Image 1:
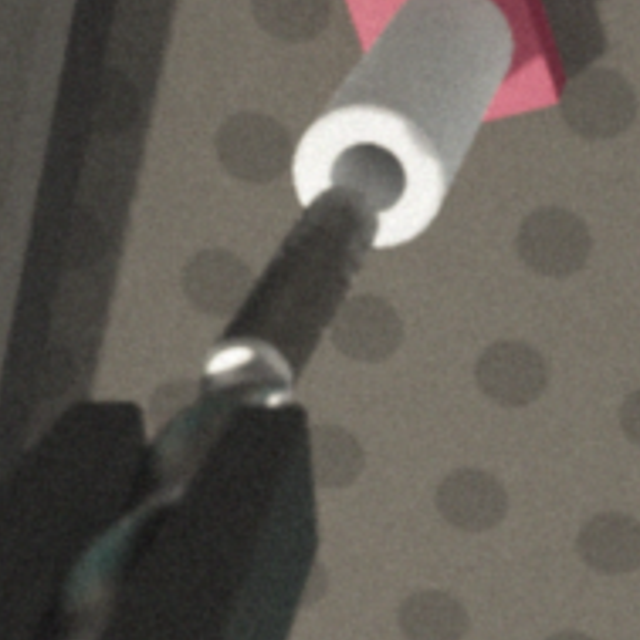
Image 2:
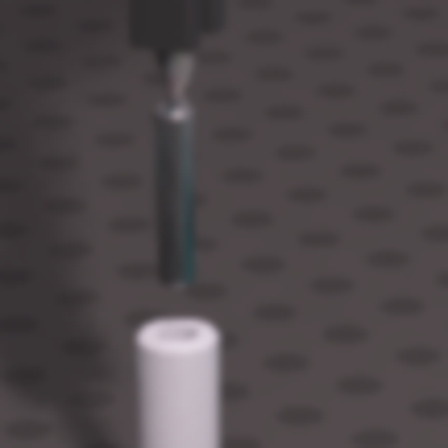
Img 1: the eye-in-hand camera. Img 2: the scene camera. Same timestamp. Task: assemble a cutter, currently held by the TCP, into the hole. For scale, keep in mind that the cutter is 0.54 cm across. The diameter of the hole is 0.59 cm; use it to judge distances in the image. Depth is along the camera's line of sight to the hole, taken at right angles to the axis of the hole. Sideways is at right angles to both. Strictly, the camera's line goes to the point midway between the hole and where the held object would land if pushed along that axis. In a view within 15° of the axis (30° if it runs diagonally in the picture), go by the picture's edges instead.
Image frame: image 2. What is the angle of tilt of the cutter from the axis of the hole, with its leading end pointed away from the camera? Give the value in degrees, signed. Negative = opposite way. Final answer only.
0
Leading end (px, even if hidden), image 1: (344, 218)
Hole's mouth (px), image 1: (368, 178)
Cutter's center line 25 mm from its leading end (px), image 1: (249, 374)
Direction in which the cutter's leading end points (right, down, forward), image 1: [0.04, -0.33, 0.94]
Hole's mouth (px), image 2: (177, 333)
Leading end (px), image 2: (176, 282)
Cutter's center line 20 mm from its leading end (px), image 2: (175, 148)
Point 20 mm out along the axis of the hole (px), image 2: (175, 201)
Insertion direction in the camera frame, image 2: [-0.02, 0.95, 0.30]
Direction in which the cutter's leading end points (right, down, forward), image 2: [-0.02, 0.96, 0.29]
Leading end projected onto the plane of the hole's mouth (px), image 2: (177, 333)
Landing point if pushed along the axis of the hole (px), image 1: (368, 178)
